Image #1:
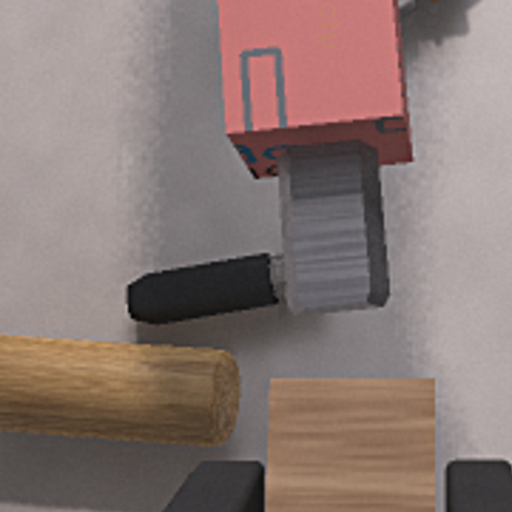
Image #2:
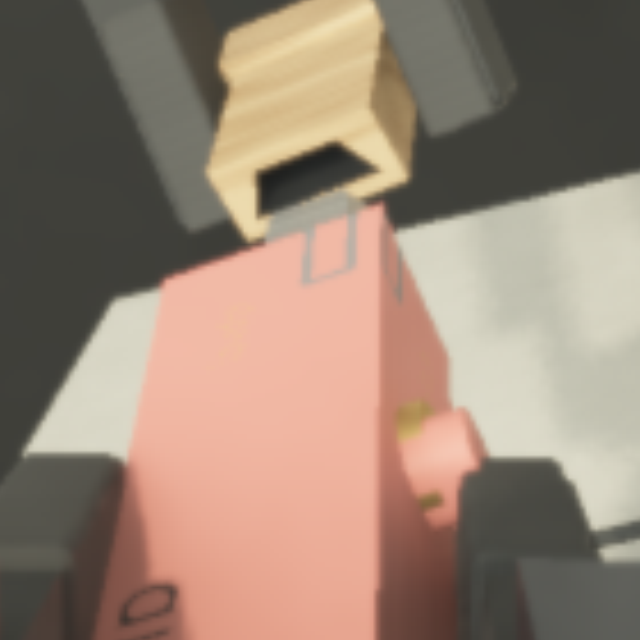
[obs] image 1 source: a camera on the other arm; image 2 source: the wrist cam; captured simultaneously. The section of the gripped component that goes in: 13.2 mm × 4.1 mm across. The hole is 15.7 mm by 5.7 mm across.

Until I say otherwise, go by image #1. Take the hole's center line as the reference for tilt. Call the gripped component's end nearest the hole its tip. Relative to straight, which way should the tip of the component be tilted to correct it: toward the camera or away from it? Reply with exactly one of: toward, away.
toward

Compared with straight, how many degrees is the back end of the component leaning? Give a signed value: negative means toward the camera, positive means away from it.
-2°

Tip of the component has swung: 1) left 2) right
2

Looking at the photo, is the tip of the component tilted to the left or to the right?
To the right.

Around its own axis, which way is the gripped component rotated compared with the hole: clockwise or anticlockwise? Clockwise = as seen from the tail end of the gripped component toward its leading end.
clockwise
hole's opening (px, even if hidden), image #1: (354, 385)
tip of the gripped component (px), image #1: (337, 309)
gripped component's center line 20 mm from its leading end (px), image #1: (325, 156)
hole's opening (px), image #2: (307, 175)
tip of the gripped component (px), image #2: (316, 215)
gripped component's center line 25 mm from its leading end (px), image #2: (306, 340)
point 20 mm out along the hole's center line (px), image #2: (286, 278)
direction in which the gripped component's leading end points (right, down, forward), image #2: [-0.01, -0.49, 0.87]
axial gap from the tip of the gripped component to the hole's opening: 9.7 mm
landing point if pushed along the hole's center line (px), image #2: (325, 167)
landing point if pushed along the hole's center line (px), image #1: (336, 385)

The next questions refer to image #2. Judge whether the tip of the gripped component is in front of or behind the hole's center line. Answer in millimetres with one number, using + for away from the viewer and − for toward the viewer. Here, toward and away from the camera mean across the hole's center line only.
-1.4
